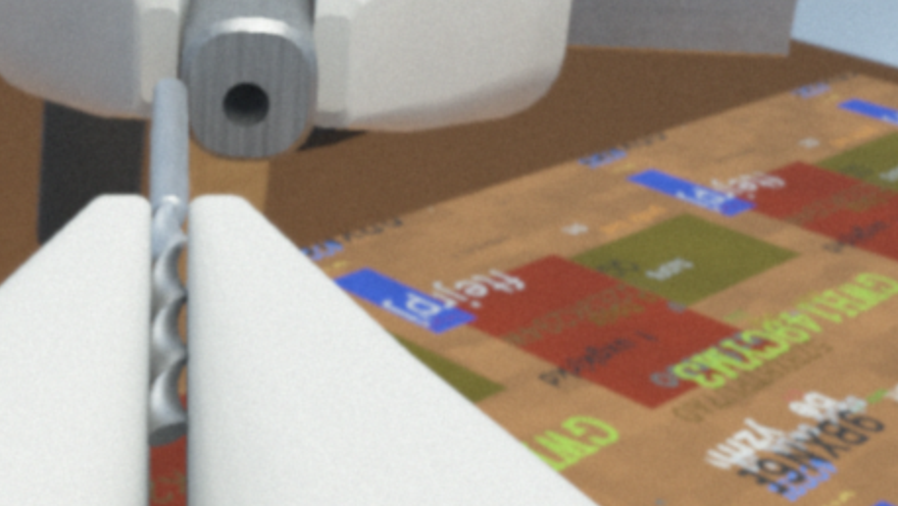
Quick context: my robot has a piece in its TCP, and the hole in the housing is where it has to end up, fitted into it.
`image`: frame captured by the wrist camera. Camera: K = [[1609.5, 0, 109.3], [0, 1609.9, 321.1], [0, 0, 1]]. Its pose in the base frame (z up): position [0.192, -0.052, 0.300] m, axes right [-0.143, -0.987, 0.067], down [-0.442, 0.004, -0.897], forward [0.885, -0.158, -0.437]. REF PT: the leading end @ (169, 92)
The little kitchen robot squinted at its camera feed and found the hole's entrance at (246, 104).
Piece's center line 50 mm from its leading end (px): (168, 369)
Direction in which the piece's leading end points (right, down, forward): [0.03, -0.53, 0.85]
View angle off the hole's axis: 18°
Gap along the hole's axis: 0.8 mm
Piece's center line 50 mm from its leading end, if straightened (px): (143, 307)
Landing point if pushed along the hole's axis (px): (170, 90)

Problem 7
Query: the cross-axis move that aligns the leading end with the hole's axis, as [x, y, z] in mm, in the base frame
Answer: [-1.7, -7.6, -0.9]

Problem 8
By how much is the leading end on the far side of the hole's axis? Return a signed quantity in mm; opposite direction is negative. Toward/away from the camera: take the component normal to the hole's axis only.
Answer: -1.2

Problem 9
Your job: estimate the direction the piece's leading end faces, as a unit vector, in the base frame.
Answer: [0.98, -0.17, 0.11]

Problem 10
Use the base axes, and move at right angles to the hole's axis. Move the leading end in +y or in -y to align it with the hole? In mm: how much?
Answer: -y, 7.6 mm

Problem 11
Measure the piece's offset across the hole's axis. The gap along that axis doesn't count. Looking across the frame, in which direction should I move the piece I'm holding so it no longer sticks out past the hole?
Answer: To the right.

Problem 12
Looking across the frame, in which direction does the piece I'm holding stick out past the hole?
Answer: To the left.

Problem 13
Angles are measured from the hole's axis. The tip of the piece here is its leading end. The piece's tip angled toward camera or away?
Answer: toward

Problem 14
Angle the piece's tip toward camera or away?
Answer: away

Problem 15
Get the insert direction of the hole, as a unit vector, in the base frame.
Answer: [0.98, -0.21, 0.01]
